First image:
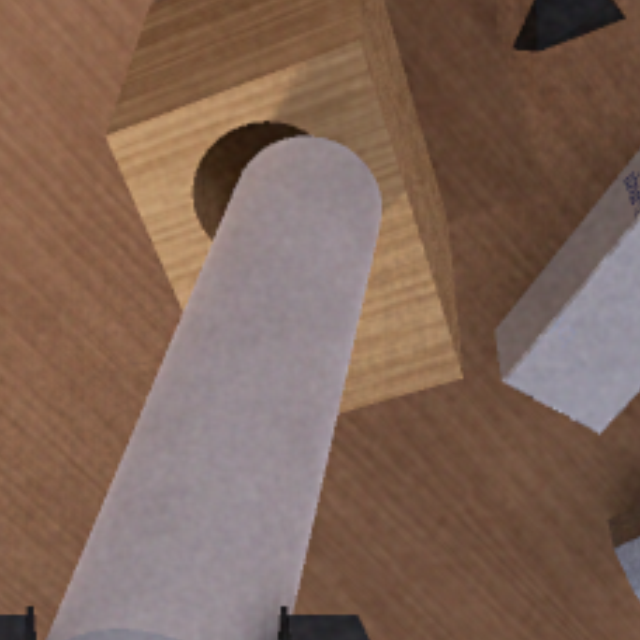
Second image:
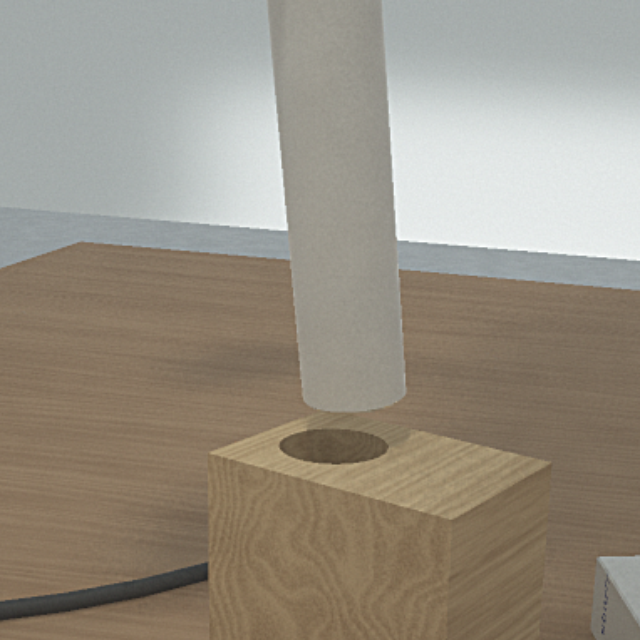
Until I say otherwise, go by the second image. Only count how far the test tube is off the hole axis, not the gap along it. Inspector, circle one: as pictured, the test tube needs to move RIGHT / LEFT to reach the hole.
Left
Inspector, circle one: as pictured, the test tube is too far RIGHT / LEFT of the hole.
Right
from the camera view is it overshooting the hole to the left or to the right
to the right
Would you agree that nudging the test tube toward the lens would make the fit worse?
No
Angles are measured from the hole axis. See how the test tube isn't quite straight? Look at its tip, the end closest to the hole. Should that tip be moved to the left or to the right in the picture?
Left
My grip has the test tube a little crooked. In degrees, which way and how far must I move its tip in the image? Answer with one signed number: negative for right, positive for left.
6°
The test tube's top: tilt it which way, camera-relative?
Away from the camera.
